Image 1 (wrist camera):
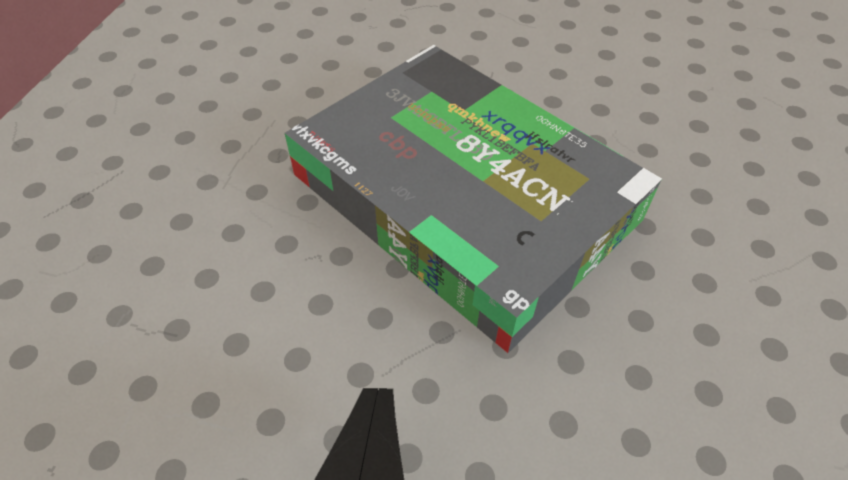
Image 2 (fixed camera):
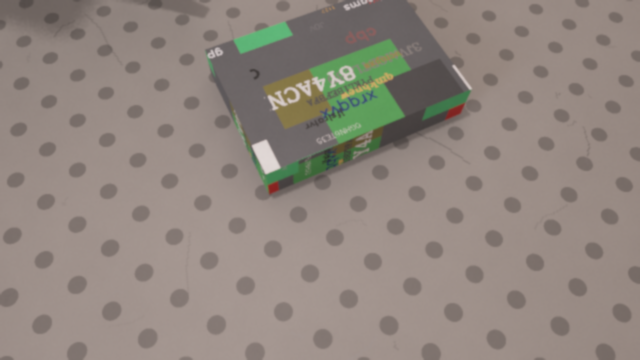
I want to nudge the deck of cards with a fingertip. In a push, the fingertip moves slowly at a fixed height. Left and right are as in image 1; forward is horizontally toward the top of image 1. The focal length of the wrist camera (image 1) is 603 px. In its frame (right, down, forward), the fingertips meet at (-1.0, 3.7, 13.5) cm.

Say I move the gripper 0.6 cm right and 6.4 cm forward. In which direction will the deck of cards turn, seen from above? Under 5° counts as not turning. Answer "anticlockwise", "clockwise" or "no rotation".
clockwise

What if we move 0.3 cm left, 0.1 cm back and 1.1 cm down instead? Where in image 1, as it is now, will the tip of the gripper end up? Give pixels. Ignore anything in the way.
(368, 428)

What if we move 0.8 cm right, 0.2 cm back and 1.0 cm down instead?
(416, 435)

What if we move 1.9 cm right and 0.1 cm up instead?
(464, 406)
